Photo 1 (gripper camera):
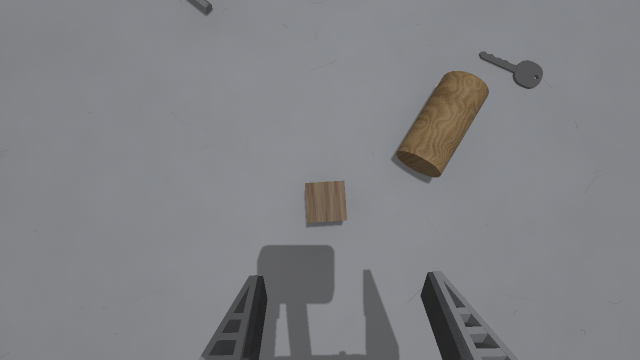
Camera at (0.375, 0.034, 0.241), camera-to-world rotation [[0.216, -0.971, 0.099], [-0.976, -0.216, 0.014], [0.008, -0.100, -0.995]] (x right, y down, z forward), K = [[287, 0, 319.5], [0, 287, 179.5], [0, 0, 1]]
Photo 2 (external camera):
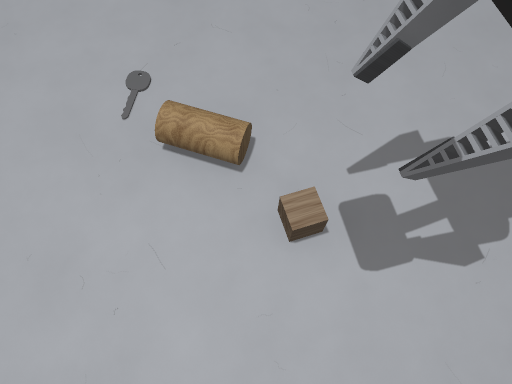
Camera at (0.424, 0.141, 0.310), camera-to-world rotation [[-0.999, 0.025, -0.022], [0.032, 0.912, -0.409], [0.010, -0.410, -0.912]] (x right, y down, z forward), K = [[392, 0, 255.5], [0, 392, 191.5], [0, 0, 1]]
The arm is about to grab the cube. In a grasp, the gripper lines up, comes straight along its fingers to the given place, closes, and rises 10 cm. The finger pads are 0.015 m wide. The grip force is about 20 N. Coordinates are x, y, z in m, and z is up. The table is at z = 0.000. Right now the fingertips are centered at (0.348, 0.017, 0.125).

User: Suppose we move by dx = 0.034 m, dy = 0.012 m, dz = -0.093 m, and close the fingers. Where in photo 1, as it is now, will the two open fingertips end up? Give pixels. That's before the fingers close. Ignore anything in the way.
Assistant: (283, 202) and (368, 200)

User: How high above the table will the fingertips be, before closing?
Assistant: 0.032 m

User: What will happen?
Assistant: It's held firmly, and lifts cleanly.

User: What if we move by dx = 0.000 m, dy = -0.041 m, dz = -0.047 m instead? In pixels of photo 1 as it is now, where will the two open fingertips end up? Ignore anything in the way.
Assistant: (352, 280) and (464, 277)
